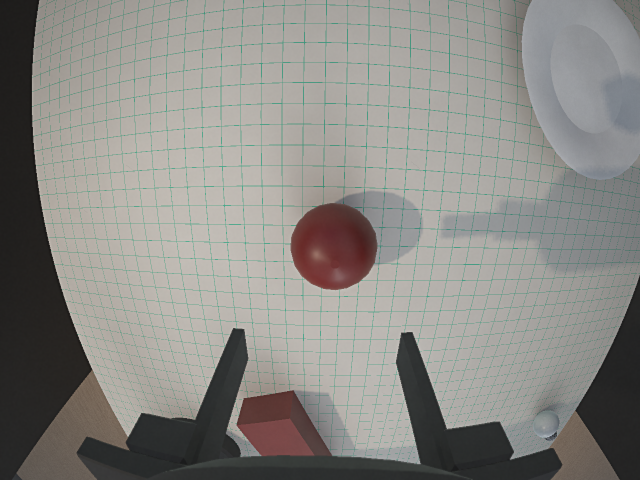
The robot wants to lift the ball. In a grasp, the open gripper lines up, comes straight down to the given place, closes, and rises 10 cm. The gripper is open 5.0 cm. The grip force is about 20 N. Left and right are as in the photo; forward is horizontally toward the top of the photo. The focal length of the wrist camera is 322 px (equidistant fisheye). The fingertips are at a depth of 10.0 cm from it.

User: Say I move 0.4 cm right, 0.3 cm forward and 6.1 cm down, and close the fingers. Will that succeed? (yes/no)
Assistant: no

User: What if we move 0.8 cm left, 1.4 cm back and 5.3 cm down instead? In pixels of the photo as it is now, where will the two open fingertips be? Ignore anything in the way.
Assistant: [256, 298] and [357, 301]

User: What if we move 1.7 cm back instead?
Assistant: [252, 380] and [391, 384]

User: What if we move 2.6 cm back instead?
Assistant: [255, 396] and [388, 399]

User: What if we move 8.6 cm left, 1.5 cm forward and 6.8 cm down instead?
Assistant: [128, 233] and [206, 234]
